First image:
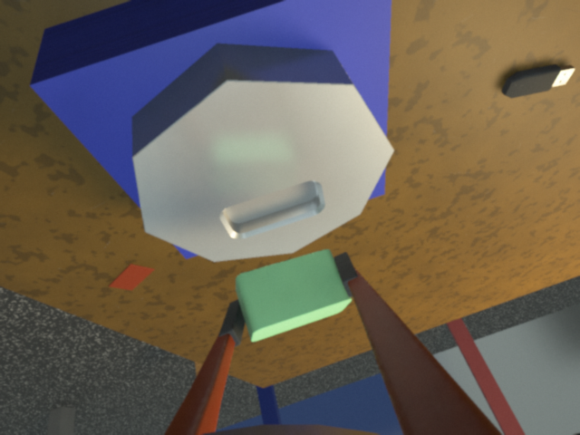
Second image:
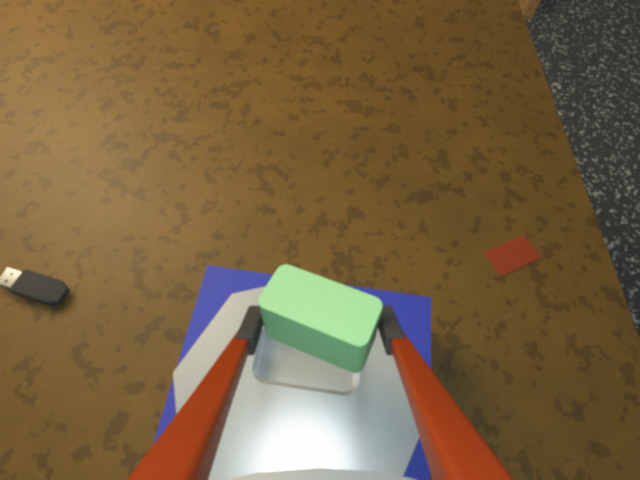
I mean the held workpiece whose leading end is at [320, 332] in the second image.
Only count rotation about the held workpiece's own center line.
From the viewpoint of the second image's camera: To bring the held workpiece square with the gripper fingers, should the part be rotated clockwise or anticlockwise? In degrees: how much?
Anticlockwise, 24 degrees
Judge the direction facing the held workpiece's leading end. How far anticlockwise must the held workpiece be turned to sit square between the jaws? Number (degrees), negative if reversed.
-24
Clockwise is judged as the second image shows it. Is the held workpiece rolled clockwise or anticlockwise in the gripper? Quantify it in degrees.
Clockwise, 24 degrees
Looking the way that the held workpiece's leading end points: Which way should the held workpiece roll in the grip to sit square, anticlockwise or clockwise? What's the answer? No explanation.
Anticlockwise
